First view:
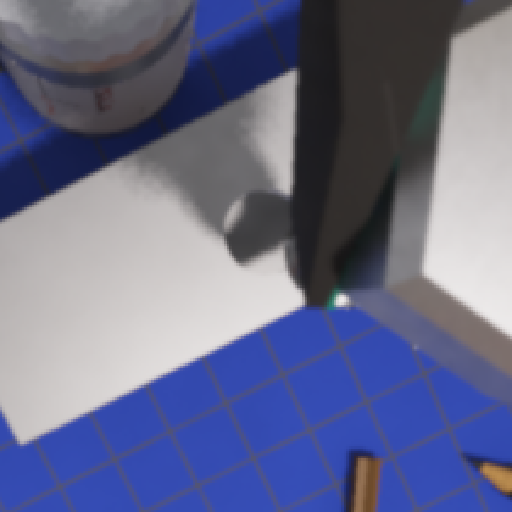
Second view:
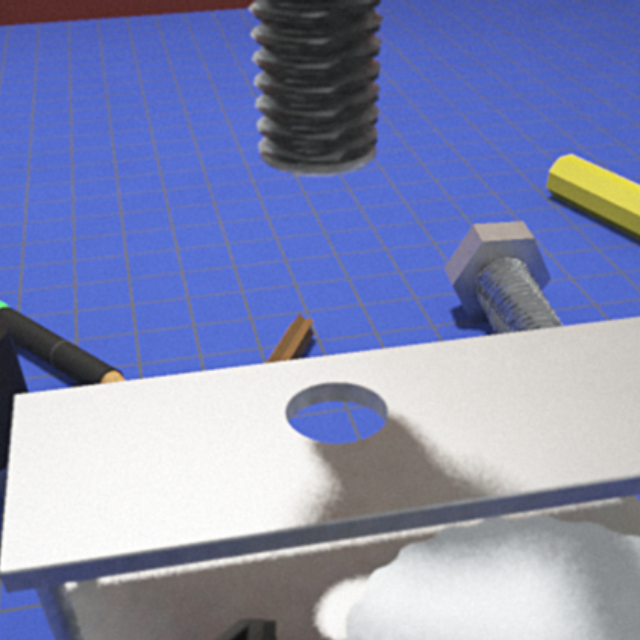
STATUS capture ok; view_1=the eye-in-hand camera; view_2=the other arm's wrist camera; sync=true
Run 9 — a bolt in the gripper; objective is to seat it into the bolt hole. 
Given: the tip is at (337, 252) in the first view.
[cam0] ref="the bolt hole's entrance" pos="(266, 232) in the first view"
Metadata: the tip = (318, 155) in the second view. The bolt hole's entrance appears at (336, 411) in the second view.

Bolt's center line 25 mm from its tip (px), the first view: (385, 238)
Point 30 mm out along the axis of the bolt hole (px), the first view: (292, 214)
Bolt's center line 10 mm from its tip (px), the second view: (317, 88)
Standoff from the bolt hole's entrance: 44 mm
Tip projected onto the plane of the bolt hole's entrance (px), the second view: (321, 383)
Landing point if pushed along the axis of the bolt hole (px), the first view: (286, 267)
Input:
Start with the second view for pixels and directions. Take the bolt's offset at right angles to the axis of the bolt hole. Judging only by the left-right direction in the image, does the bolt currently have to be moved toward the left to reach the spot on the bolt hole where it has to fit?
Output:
No
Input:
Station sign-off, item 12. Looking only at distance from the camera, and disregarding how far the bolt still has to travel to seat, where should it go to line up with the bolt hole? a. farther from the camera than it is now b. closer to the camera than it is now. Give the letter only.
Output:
b
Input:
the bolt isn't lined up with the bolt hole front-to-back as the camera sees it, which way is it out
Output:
back, away from the camera
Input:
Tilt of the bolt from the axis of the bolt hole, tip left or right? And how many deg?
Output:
0°
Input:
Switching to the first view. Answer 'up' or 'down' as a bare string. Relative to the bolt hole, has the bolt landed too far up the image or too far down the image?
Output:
down
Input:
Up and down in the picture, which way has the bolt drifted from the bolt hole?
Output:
Down
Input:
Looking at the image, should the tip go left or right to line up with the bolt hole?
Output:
Left
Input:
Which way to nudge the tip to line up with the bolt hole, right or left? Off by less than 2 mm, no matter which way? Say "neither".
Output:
Left
